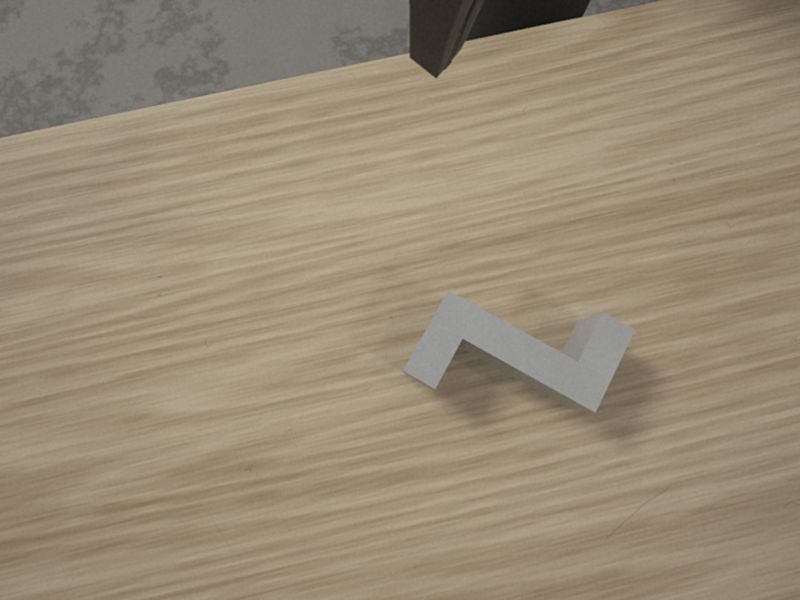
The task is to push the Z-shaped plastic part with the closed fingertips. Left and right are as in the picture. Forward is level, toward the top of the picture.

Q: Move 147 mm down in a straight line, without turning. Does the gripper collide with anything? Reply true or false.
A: false
